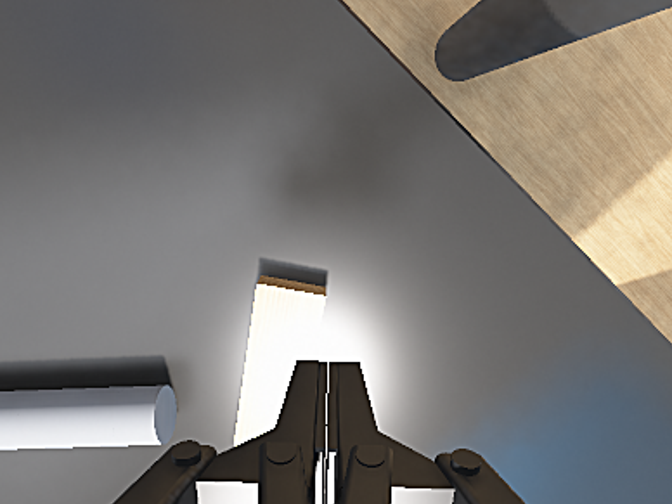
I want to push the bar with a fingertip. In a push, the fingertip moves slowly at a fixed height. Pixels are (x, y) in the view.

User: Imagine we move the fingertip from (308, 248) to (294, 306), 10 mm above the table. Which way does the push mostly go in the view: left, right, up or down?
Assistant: down

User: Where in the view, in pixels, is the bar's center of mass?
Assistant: (277, 375)

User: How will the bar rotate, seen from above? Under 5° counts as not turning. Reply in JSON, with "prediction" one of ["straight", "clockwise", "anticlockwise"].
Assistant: {"prediction": "straight"}
